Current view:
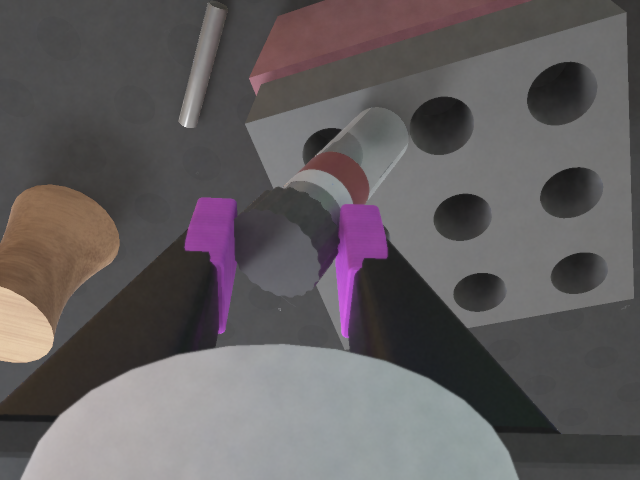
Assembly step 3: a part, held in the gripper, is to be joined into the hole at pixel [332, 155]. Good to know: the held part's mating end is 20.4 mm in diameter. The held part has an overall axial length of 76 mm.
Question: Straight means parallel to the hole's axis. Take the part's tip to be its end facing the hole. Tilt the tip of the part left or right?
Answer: Left
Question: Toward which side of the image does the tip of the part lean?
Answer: Right
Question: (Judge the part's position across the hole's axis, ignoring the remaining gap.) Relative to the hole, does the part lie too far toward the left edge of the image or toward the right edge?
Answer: It lies too far toward the right edge.
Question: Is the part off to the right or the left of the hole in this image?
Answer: The right
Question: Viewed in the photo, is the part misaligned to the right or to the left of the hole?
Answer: Right
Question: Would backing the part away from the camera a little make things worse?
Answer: No
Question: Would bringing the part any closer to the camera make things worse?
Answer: Yes
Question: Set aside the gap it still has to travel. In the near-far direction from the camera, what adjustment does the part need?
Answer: Move it farther from the camera.
